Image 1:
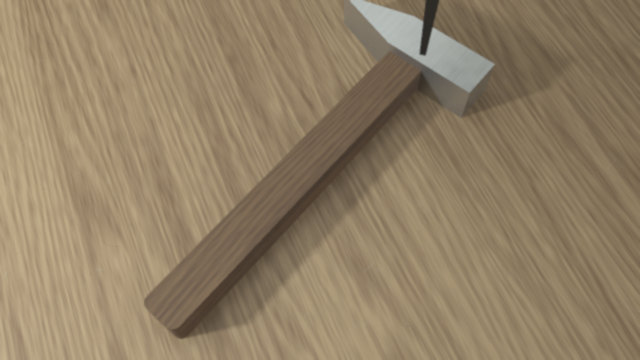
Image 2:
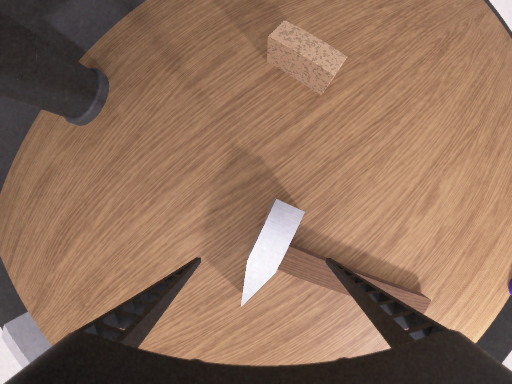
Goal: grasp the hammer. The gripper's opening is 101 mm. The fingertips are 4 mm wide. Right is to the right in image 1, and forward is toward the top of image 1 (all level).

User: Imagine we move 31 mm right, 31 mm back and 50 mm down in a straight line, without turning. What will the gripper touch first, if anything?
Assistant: Nothing
